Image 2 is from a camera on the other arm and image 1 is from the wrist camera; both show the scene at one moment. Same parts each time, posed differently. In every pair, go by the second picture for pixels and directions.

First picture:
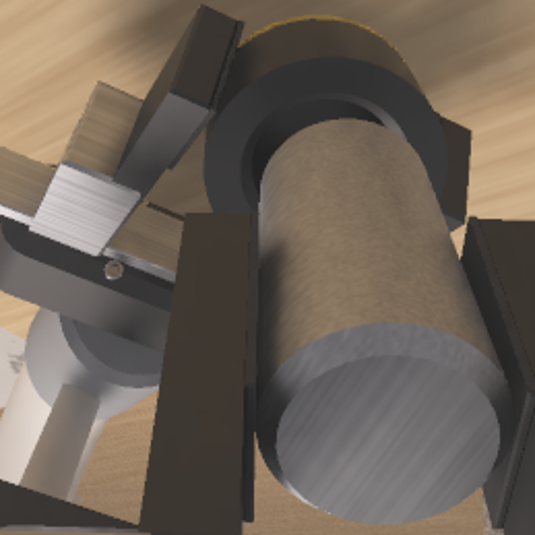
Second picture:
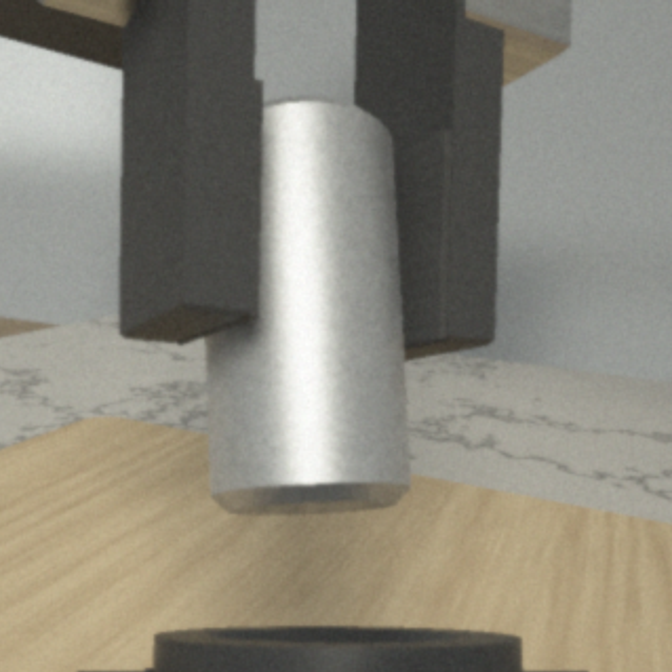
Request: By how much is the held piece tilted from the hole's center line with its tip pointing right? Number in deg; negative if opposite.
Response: 2.0
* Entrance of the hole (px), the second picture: (331, 634)
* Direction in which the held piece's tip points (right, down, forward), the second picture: [0.04, 1.00, -0.08]

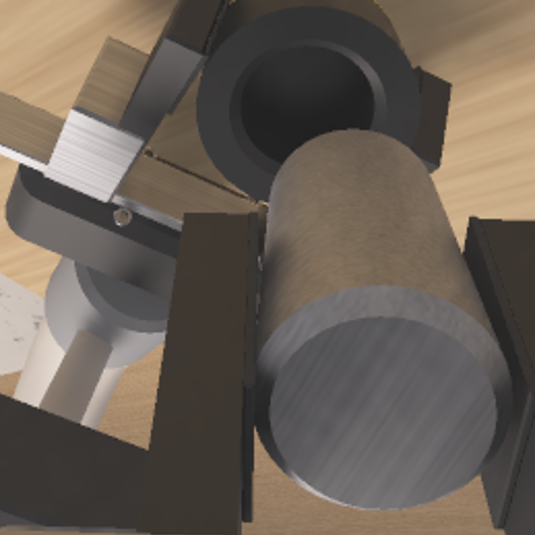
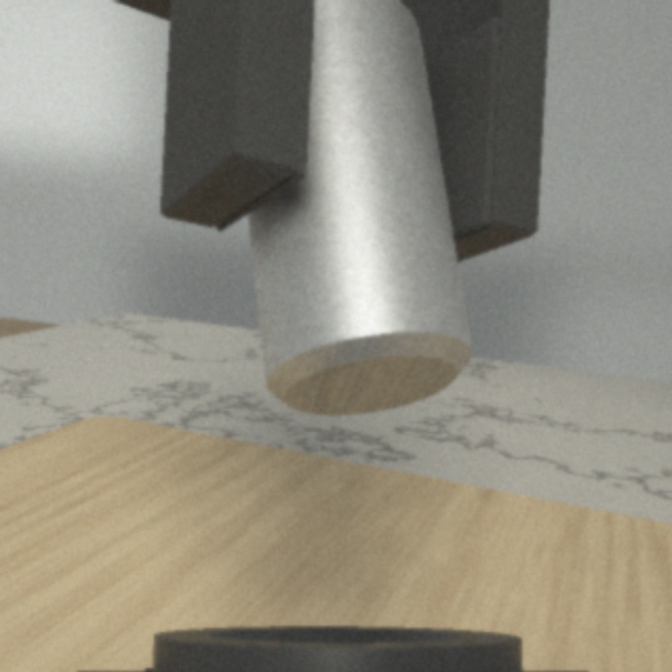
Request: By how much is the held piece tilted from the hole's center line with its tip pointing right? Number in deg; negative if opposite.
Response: 6.3
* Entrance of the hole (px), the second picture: (331, 634)
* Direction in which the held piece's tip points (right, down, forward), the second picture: [0.10, 0.98, -0.19]

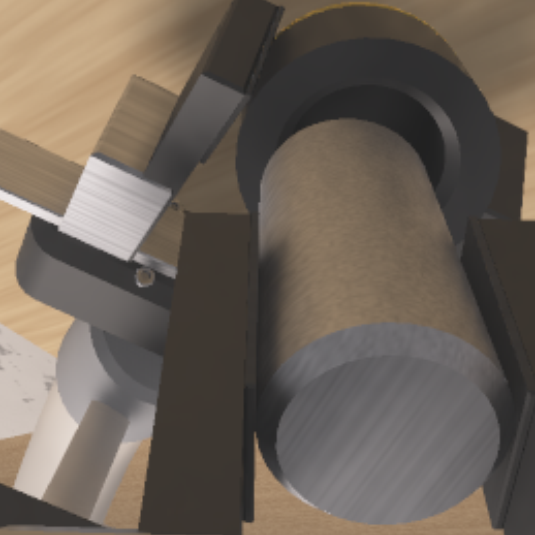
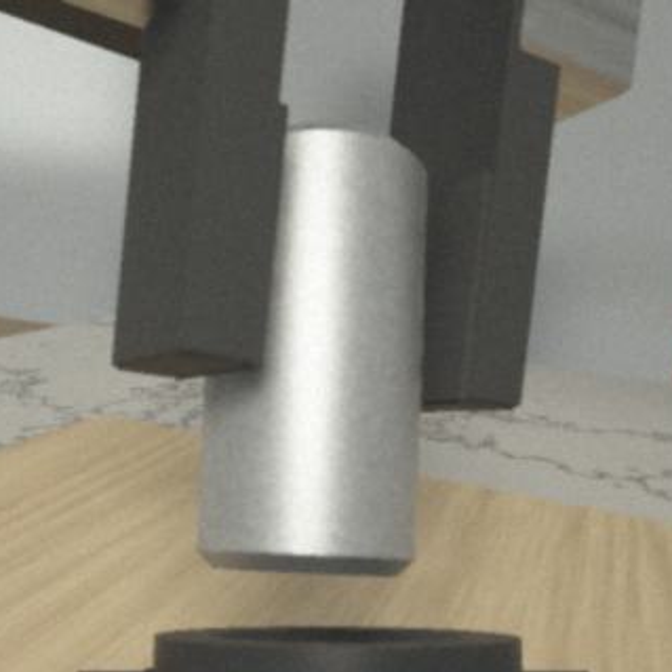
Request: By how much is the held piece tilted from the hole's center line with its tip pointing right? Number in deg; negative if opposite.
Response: -2.8
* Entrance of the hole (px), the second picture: (331, 634)
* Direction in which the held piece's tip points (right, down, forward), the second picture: [-0.05, 1.00, -0.07]

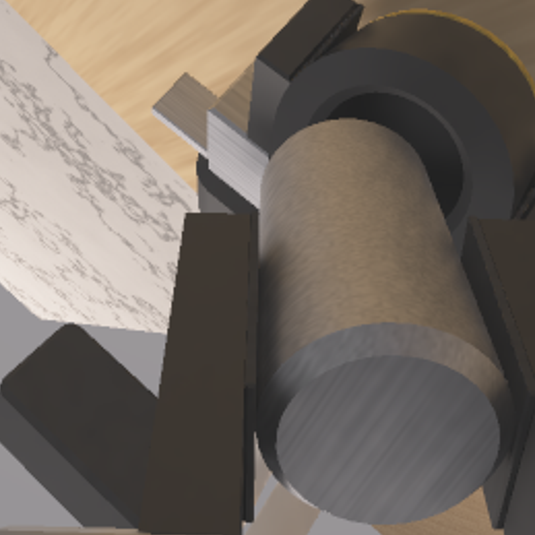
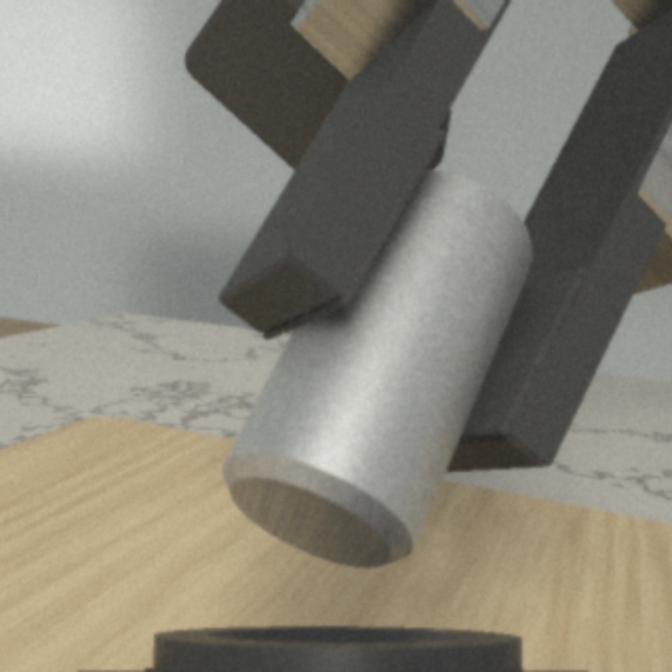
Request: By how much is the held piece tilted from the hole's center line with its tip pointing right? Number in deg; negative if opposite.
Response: -23.7
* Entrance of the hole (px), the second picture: (331, 634)
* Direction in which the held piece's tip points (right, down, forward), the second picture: [-0.43, 0.85, -0.31]

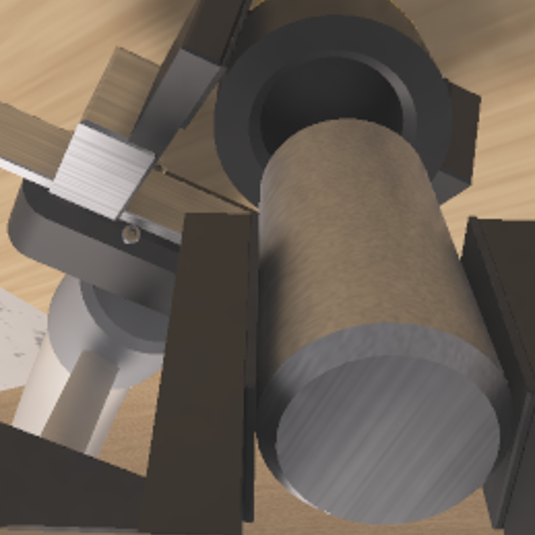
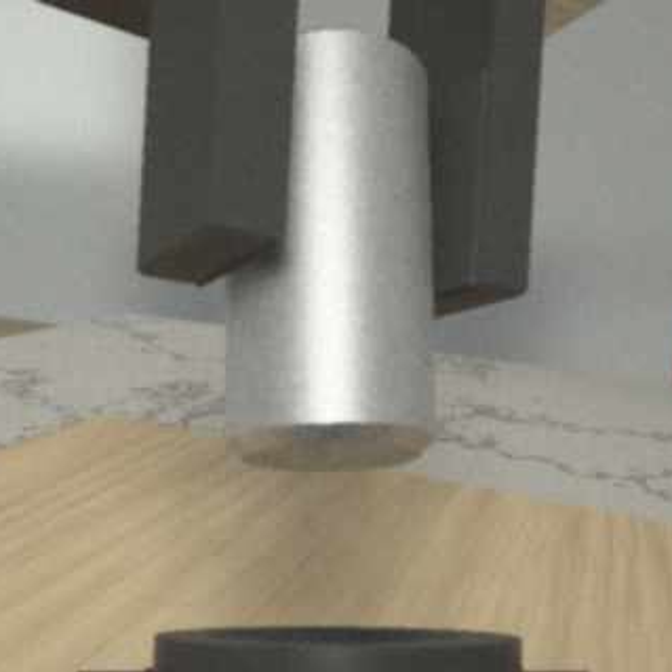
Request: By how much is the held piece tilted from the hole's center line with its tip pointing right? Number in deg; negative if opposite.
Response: 0.0
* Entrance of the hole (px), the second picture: (331, 634)
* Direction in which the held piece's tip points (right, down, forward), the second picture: [0.00, 0.99, -0.10]
